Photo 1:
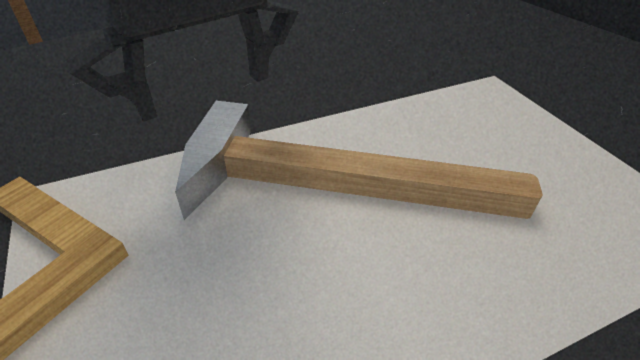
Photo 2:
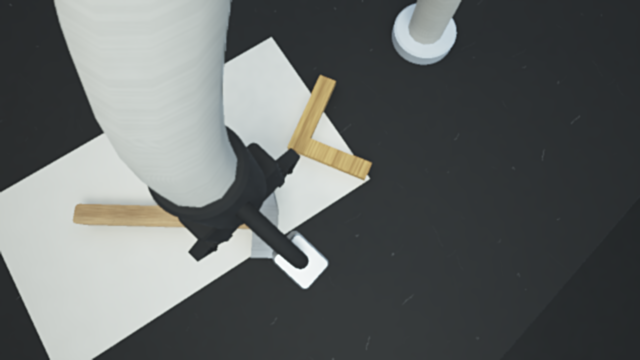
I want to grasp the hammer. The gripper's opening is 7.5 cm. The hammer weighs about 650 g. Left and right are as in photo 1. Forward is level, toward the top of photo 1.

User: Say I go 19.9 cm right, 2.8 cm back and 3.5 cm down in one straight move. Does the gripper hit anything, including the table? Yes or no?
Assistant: No
